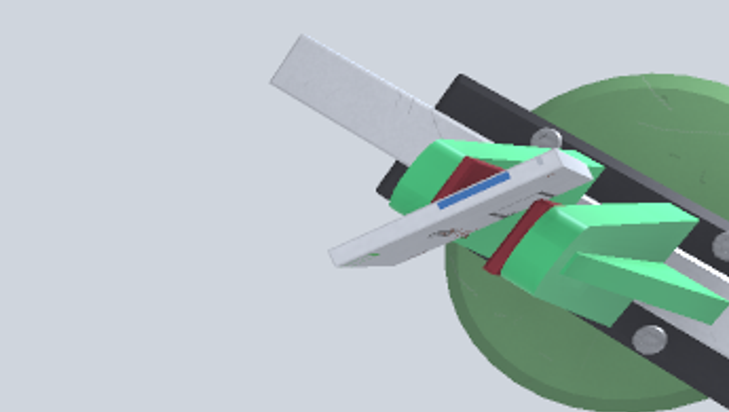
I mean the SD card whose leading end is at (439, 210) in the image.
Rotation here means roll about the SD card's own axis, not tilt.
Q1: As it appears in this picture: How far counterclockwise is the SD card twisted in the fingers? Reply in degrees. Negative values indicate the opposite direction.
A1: -32
